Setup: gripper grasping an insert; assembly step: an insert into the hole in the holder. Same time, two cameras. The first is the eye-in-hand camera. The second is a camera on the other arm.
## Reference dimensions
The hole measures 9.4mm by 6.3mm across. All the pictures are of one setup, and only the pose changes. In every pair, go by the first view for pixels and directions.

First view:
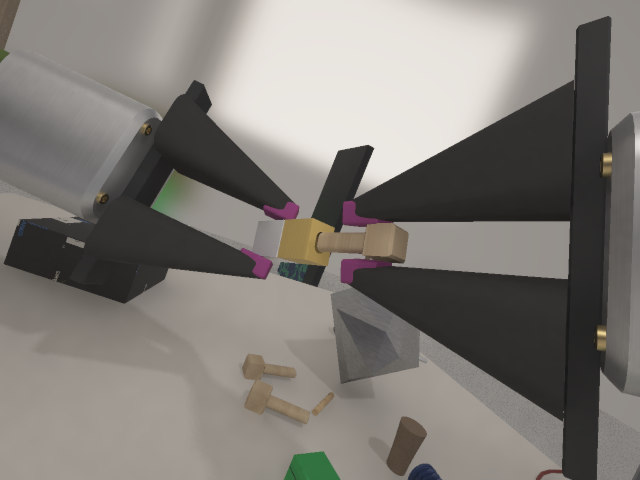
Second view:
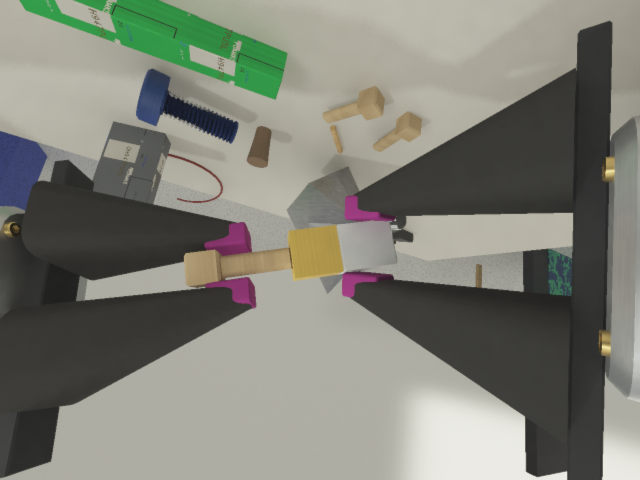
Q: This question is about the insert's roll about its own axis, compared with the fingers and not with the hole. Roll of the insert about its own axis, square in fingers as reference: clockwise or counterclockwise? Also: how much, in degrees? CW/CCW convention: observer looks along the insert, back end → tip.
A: Clockwise, 13°
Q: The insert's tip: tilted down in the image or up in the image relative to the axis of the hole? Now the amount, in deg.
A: 0°
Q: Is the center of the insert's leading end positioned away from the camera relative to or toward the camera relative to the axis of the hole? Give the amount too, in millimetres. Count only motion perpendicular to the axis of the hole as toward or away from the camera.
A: Away, 0.3 mm
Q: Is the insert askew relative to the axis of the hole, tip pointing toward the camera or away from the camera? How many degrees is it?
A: 0°
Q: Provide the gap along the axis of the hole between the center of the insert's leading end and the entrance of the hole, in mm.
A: 0.2 mm

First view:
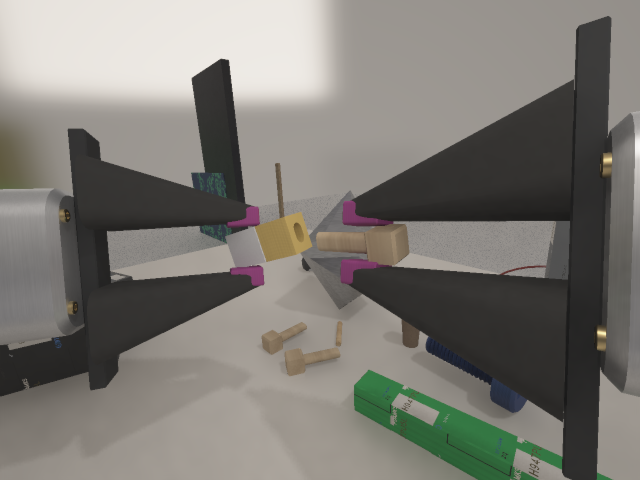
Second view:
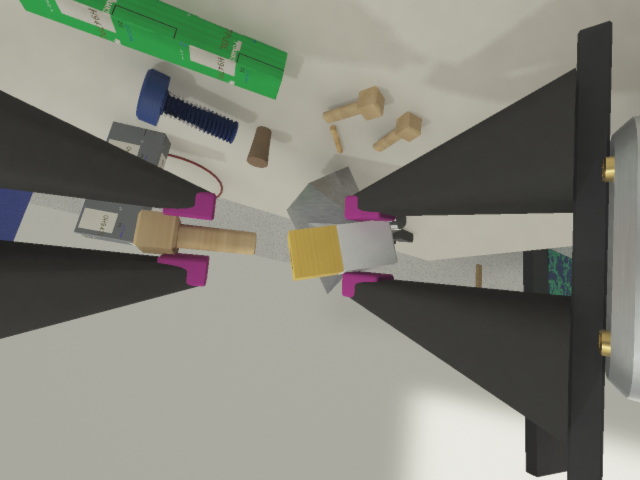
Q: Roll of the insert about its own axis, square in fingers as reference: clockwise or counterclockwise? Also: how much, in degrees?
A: Counterclockwise, 18°
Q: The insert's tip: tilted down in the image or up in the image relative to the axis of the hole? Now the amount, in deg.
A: Up, 12°
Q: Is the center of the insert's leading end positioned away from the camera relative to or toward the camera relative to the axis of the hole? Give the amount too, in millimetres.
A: Toward, 4.9 mm
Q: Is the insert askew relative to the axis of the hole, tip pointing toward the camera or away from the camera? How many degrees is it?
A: Away, 11°
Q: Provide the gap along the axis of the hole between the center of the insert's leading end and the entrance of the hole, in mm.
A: 12.4 mm
